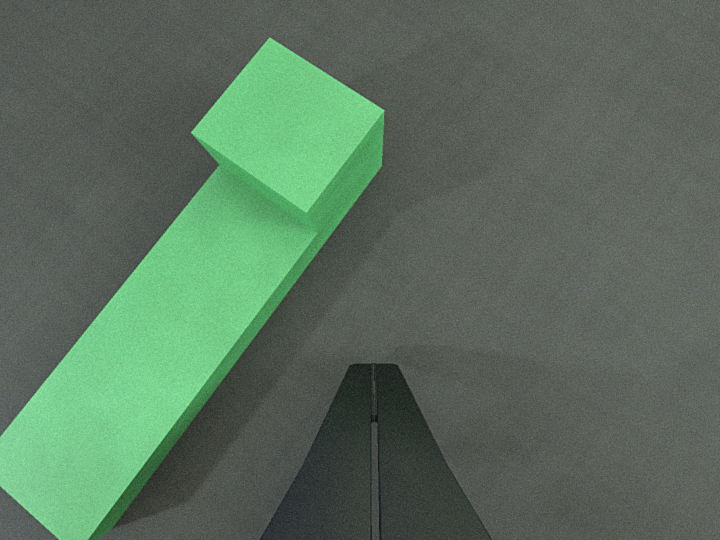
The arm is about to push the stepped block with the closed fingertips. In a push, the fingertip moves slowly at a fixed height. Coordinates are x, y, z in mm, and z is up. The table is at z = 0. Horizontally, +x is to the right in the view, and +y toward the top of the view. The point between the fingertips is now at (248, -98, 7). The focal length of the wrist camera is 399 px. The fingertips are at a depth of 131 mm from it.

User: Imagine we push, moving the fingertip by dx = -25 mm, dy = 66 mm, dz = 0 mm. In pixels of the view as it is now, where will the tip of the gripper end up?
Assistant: (302, 176)

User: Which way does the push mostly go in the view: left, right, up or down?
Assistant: up

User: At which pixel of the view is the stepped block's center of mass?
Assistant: (222, 263)

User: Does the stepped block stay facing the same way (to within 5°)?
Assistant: No

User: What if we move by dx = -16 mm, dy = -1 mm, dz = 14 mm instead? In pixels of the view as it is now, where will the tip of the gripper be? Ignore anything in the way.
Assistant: (318, 373)

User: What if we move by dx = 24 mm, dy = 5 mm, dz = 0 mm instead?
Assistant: (447, 352)
